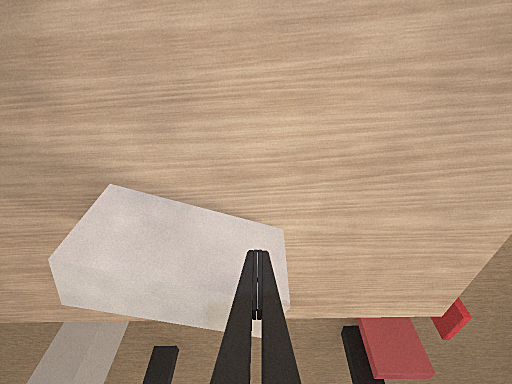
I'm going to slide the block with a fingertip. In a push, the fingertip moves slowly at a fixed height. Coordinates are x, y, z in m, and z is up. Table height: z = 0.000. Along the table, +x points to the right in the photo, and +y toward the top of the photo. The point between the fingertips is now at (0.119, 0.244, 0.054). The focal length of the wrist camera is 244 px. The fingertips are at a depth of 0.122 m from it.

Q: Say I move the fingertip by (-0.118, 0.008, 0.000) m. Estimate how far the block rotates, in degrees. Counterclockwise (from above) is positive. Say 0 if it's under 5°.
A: 0
